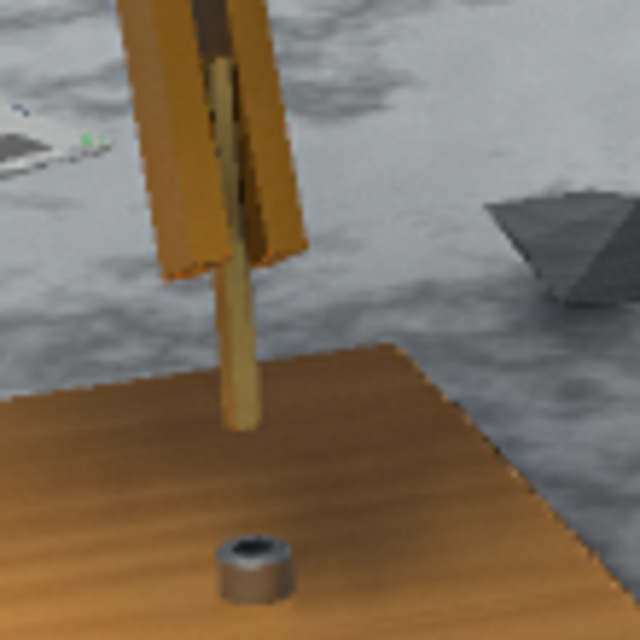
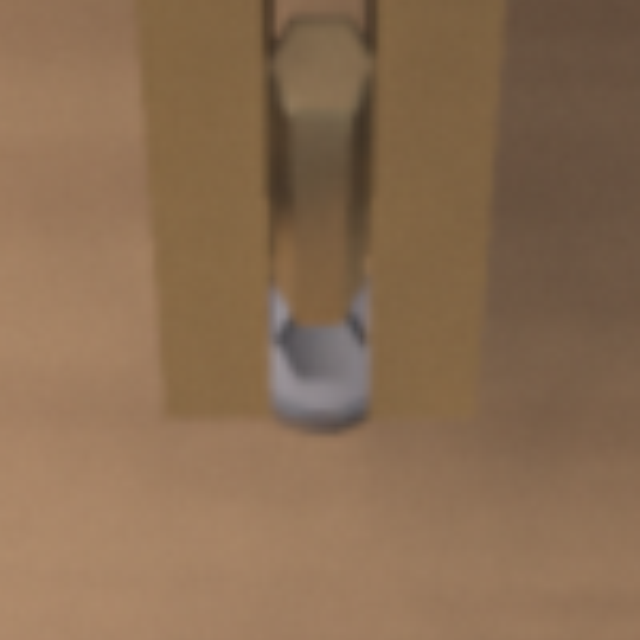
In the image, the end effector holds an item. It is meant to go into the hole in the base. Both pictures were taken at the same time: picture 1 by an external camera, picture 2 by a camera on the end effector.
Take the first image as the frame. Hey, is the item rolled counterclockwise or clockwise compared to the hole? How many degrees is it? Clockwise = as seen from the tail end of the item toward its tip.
0 deg
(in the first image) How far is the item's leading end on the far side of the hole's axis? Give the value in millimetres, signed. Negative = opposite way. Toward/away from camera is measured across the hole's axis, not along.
-0.1
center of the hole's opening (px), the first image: (253, 547)
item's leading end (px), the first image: (242, 425)
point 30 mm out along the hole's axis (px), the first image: (226, 201)
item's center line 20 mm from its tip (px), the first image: (225, 193)
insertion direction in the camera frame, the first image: [0.10, 0.97, 0.22]
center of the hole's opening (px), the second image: (321, 339)
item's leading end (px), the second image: (319, 287)
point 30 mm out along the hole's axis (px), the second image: (321, 161)
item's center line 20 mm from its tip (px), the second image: (320, 162)
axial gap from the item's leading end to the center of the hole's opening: 10.8 mm
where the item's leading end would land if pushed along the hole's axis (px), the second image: (319, 341)
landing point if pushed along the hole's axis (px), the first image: (252, 547)
